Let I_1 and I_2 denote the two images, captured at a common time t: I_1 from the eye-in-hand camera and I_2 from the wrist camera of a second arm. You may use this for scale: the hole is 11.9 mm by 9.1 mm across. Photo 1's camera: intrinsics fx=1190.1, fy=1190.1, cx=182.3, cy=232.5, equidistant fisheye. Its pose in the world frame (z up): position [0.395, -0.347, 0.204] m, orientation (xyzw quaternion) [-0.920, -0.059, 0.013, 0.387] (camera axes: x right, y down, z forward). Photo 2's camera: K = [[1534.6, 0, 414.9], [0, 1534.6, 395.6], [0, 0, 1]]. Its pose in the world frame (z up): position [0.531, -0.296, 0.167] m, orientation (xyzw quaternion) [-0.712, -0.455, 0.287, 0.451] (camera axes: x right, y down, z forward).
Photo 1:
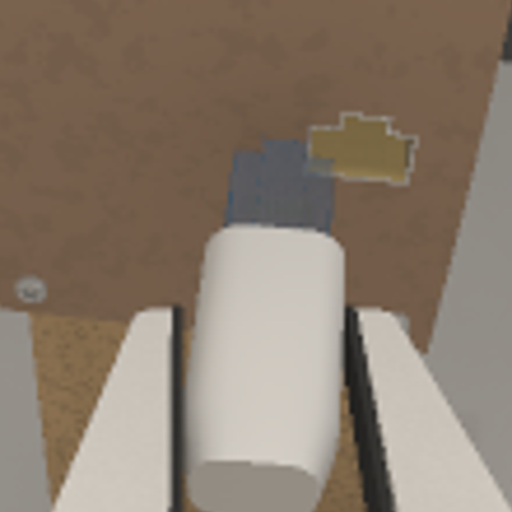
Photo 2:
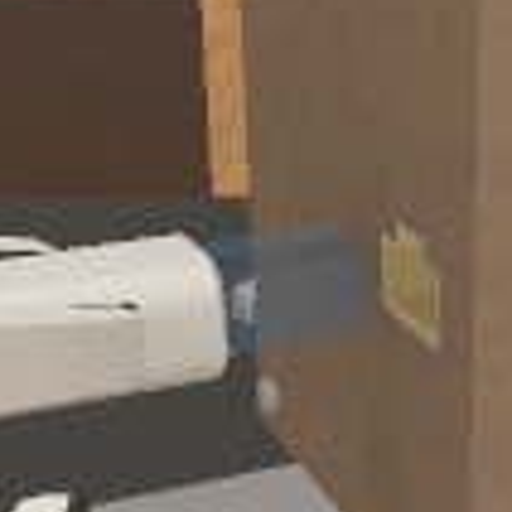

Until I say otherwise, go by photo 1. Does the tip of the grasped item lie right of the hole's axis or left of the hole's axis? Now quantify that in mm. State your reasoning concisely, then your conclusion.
Tip at (282, 174), hole at (360, 155)
Gap along the axis ≈ 2.9 mm
Pushed straight in, it lands at (284, 158)
Its miss has a component of 75.7 px left
Scale that way ≈ 8.36 px/mm
Offset = 75.7 / 8.36 = 9.1 mm
Answer: left, 9.1 mm
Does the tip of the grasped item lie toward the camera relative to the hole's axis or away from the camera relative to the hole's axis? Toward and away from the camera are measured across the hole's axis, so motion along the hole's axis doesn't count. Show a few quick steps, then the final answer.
Photo 1: tip at (282, 174), hole at (360, 155)
Photo 2: tip at (346, 280), hole at (408, 290)
Let g be the gap along the axis, d the offset away from photo 1's camera, and s the offset to the right in photo 1
s ≈ -9.1 mm
In photo 1 it looks 2.4 mm out along the axis: 0.64 g + 0.76 d + 0.04 s = 2.4
In photo 2 it looks 6.1 mm out along the axis: 0.92 g + 0.13 d - 0.37 s = 6.1
Solving: g = 2.8 mm, d = 1.3 mm
Answer: away
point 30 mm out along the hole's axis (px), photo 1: (356, 347)
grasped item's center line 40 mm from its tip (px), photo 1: (257, 451)
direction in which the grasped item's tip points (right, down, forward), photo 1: [0.12, -0.69, 0.71]
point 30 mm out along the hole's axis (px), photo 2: (103, 341)
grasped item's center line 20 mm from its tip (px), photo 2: (154, 312)
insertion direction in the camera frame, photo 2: [0.91, -0.18, 0.38]
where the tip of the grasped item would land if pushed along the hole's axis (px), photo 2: (372, 276)
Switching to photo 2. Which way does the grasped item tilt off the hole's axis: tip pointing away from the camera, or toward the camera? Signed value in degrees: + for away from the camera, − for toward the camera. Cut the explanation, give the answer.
0
